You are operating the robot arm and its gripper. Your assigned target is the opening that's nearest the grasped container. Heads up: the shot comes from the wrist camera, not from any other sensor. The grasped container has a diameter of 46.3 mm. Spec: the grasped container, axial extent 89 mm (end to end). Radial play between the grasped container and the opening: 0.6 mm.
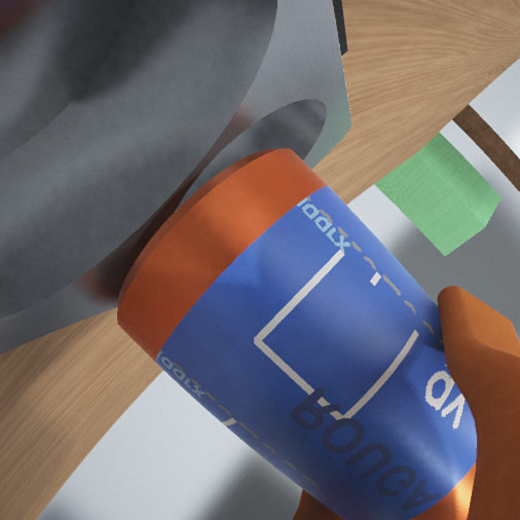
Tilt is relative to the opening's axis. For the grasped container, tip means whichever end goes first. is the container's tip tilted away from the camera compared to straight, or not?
no
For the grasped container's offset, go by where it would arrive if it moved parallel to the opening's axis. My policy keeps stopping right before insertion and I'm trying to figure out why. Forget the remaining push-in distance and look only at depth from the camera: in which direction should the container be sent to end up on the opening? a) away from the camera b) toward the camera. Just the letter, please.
a
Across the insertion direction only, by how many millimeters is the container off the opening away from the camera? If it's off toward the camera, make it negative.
-8.5 mm
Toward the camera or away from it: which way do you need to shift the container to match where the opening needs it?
Away
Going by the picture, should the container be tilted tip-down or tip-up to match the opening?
tip-down
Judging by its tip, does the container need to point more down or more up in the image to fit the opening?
down
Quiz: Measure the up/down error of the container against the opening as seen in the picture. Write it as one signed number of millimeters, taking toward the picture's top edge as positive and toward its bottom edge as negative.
-13.1 mm
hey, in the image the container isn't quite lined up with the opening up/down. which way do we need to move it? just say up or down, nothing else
up
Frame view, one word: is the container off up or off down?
down
